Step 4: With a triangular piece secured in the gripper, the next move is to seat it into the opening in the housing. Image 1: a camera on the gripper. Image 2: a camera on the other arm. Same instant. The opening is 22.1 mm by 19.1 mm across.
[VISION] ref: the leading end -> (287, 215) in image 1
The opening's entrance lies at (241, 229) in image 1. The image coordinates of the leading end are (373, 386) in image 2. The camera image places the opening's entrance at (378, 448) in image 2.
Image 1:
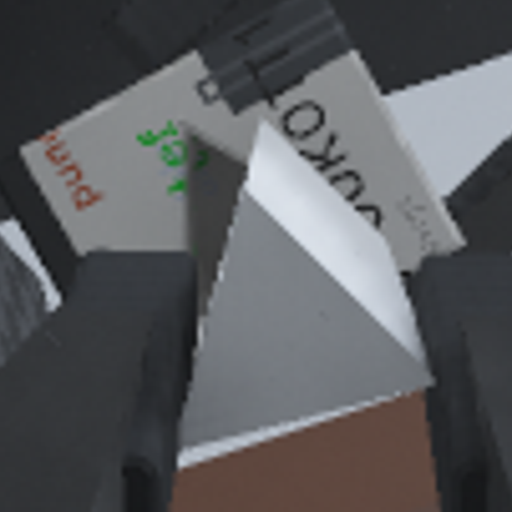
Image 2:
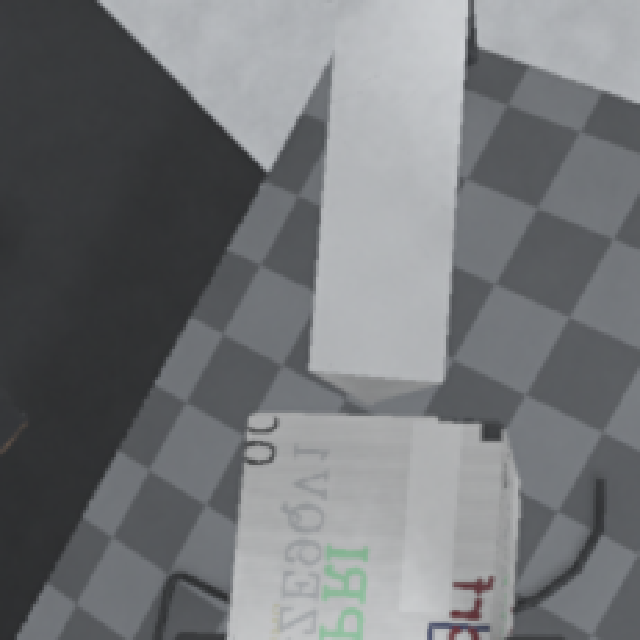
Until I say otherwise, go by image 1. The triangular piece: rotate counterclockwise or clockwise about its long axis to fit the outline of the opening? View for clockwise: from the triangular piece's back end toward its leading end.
Counterclockwise
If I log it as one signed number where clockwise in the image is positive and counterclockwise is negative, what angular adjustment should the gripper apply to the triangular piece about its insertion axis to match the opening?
-15°
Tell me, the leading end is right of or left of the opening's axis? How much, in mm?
Right, 5.2 mm
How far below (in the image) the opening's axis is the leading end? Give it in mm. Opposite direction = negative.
-2.5
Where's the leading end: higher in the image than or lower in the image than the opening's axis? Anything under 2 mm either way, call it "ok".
Higher
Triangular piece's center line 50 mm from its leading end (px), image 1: (286, 283)
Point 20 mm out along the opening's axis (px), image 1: (234, 253)
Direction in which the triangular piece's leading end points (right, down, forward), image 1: [0.00, -0.03, 1.00]
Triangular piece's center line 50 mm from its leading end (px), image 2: (397, 60)
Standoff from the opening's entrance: 7.8 mm
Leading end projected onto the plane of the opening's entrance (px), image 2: (369, 439)
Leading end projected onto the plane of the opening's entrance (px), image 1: (288, 207)
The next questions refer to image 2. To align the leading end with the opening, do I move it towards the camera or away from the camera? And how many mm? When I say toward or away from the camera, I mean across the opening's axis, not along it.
Away, 5.6 mm
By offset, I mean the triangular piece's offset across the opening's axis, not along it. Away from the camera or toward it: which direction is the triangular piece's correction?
Away from the camera.
